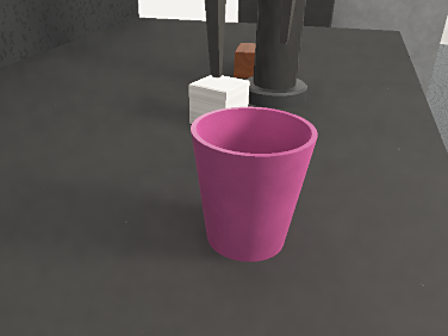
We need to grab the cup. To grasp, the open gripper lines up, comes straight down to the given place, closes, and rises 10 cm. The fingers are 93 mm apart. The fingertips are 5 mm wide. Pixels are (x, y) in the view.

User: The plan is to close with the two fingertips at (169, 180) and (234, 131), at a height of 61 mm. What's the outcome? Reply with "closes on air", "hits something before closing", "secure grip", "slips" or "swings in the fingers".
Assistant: slips
